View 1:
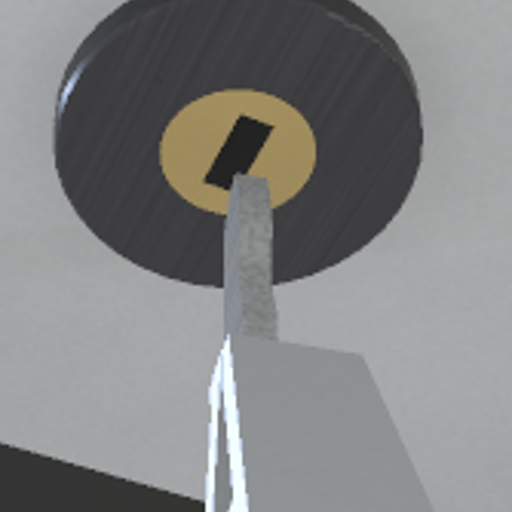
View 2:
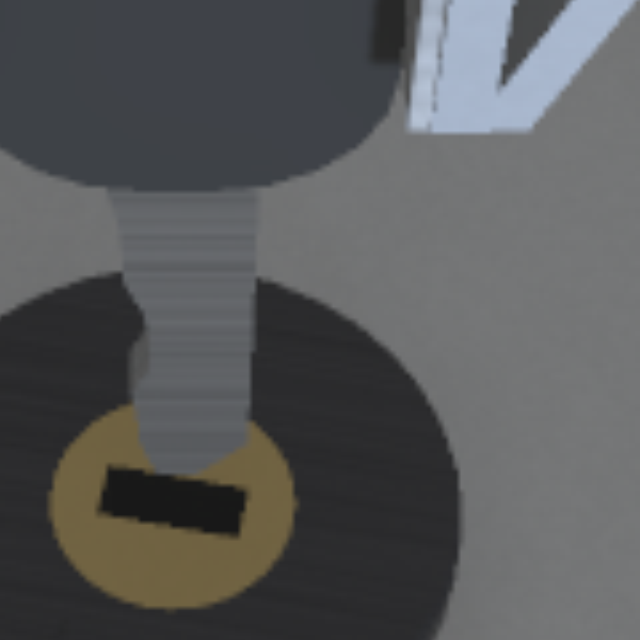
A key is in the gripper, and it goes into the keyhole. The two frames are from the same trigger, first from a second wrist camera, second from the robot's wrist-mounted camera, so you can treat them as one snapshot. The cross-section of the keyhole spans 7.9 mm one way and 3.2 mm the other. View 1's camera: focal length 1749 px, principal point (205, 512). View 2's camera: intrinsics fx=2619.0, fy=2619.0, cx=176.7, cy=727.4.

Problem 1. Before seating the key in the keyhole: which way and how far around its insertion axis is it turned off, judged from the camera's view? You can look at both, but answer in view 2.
counterclockwise 11°

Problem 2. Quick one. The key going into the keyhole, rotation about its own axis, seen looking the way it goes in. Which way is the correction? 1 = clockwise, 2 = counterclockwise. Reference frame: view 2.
1

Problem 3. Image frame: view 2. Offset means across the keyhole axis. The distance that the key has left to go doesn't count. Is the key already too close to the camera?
No
